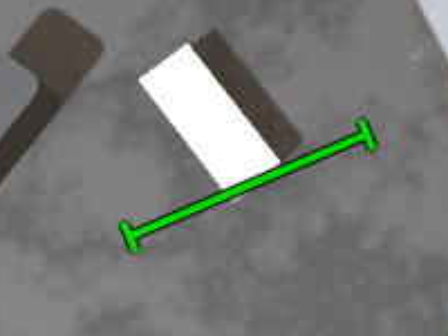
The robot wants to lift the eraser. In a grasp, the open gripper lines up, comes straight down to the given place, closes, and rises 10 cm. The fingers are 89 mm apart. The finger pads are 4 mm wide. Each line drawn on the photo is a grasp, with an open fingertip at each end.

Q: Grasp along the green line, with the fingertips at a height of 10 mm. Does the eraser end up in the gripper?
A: No
